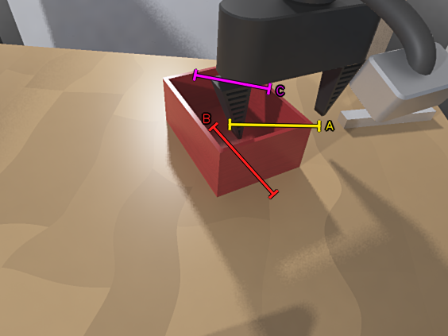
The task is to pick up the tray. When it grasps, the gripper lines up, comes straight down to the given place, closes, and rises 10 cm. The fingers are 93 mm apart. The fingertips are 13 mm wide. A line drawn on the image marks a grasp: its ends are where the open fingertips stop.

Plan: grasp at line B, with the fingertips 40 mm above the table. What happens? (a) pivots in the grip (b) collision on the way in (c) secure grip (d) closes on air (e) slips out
c
